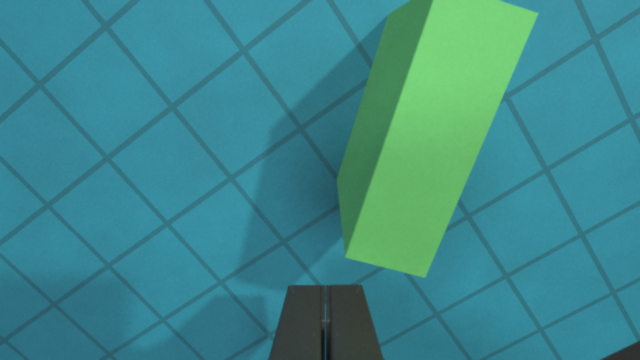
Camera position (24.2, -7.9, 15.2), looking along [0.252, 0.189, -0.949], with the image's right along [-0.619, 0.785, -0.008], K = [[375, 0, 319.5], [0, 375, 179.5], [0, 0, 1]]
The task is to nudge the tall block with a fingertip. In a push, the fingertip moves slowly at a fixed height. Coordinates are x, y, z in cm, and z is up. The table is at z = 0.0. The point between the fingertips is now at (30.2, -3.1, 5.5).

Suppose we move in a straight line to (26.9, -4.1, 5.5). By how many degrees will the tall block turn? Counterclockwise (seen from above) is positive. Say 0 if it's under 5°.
0

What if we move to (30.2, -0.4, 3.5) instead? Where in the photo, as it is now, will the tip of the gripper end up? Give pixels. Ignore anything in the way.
(381, 318)

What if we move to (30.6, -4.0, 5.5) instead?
(293, 310)

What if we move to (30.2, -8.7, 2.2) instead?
(204, 176)

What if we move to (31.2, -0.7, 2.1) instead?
(354, 308)
